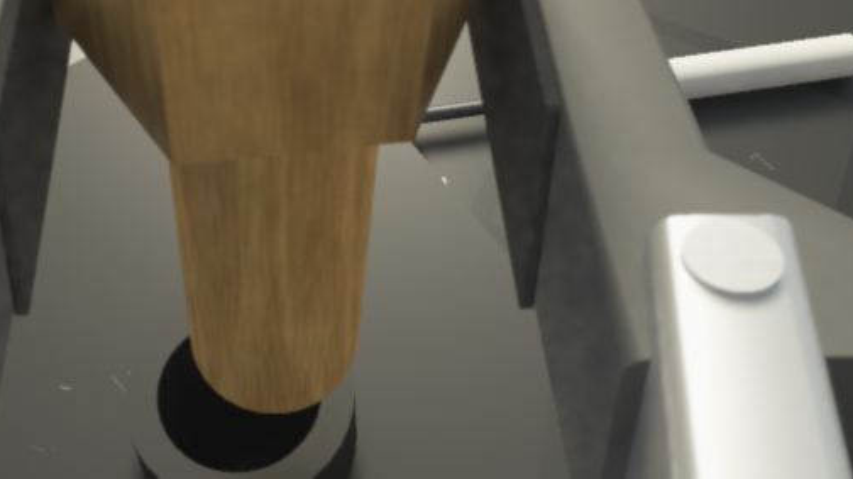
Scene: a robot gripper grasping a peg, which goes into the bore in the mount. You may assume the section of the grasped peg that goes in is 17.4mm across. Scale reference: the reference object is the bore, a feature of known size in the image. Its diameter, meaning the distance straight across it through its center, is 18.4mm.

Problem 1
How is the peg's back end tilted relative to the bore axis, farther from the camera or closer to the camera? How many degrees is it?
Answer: 4.0° closer

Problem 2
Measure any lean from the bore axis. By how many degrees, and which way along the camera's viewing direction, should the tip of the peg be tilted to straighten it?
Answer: 4.0° toward the camera

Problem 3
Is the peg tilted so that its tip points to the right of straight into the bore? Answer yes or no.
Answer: no

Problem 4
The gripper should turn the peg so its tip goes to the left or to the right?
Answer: So the tip goes to the right.

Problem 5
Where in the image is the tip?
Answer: (274, 331)

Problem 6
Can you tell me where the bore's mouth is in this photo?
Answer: (239, 392)

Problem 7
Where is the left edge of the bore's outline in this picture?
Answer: (157, 407)

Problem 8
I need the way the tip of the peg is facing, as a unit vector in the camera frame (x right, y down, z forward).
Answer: [0.00, 0.56, 0.83]

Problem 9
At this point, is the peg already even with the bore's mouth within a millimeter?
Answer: No

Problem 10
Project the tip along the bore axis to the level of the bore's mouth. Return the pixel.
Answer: (282, 386)
